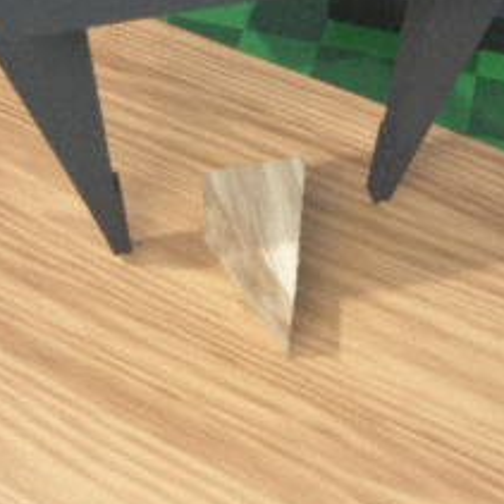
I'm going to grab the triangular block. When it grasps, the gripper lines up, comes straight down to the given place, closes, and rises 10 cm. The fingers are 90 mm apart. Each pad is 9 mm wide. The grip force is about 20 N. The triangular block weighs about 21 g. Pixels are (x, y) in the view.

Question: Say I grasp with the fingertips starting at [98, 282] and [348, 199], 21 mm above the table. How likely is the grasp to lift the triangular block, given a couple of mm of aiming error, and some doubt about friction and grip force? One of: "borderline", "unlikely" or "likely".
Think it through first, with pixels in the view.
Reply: Way in: clear.
The fingers overlap it by 17 mm from their tips.
Width at the pads: 27 mm
Once gripped, the pads press on it about 20° from head-on.
Weight: about 21 g
Center of mass: [264, 240], 4 mm horizontally from the middle of where it's gripped
The pads can hold that.
Answer: likely
